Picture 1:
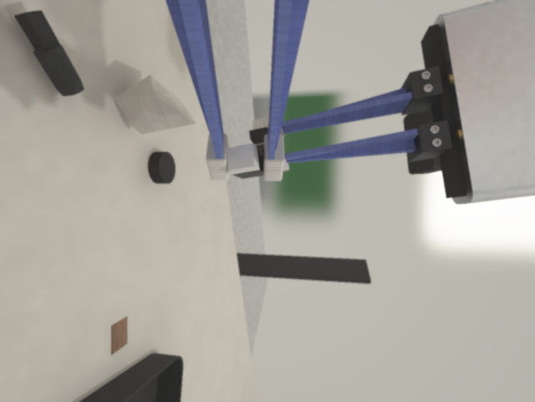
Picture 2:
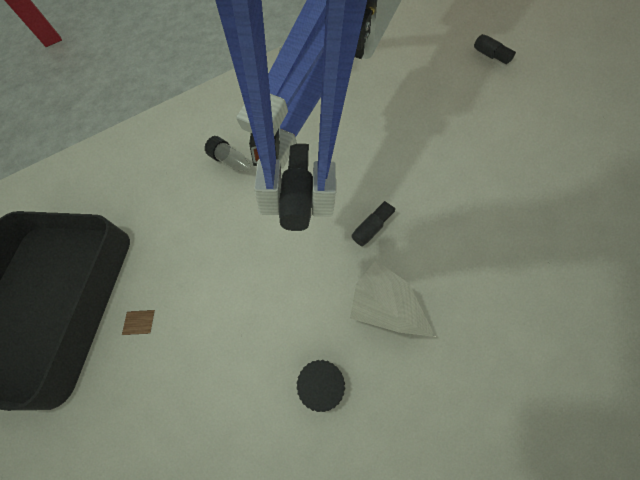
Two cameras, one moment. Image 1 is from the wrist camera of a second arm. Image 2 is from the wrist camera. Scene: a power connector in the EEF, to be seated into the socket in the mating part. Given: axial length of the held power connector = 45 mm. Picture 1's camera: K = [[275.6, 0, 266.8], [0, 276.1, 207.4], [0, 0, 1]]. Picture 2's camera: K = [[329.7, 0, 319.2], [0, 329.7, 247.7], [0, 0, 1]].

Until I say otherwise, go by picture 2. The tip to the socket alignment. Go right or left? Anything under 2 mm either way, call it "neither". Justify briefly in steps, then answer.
Tip at [299, 152], socket at [264, 155]
Gap along the axis ≈ 1.8 mm
Pushed straight in, it lands at [299, 149]
Its miss has a component of 35.1 px right
Scale that way ≈ 1.89 px/mm
Offset = 35.1 / 1.89 = 18.6 mm
So: Left
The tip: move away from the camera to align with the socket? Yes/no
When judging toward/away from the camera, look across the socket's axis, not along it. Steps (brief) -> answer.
Picture 2: tip at [299, 152], socket at [264, 155]
Picture 1: tip at [258, 135], socket at [253, 166]
Let g be the gap along the axis, d the offset away from picture 2's camera, and s the offset to the right in picture 2
s ≈ 18.5 mm
In picture 2 it looks -4.9 mm out along the axis: 0.73 g + 0.69 d - 0.05 s = -4.9
In picture 1 it looks -7.5 mm out along the axis: 0.32 g - 0.64 d - 0.7 s = -7.5
Solving: g = 1.8 mm, d = -7.6 mm
So: Yes
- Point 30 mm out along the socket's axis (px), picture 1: [264, 173]
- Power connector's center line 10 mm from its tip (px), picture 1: [262, 140]
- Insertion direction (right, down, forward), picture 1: [-0.22, -0.03, -0.98]
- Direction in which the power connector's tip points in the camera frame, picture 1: [-0.23, -0.04, -0.97]
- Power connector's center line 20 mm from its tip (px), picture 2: [297, 181]
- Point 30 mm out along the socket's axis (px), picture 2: [258, 200]
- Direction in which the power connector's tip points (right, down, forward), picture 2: [0.02, -0.87, 0.49]
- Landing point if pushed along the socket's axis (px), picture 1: [258, 134]
